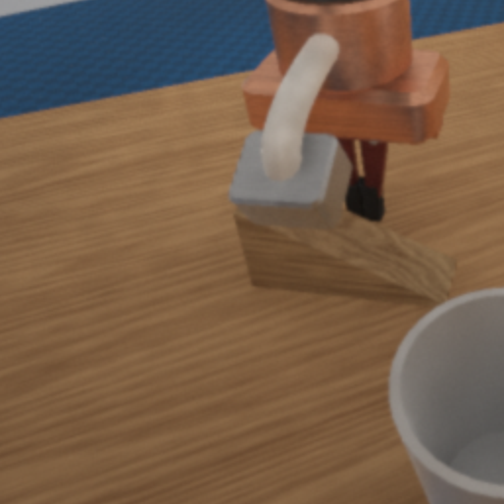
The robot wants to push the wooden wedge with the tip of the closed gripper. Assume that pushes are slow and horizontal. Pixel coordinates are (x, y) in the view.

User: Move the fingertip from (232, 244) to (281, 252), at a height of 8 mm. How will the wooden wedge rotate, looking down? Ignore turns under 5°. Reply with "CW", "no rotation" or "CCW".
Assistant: no rotation
